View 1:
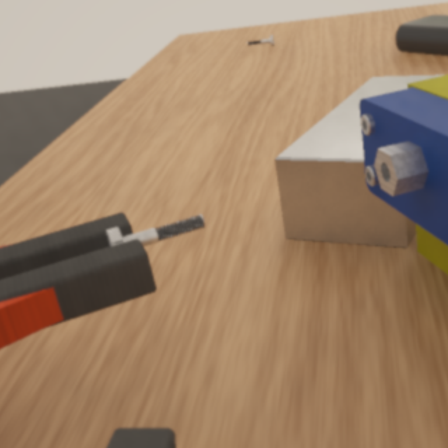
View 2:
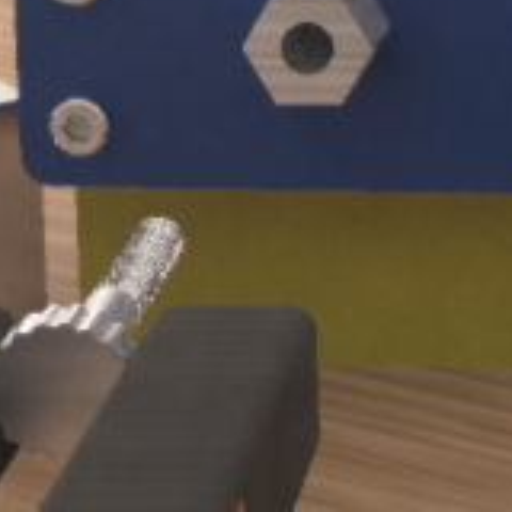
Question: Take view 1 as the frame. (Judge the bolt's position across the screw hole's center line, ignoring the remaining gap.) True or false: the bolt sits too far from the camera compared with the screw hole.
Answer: False

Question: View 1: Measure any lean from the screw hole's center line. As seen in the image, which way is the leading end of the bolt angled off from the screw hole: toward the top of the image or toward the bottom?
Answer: top

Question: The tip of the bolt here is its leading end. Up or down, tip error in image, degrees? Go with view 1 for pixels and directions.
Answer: Up 3°

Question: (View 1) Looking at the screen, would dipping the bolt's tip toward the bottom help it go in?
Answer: Yes
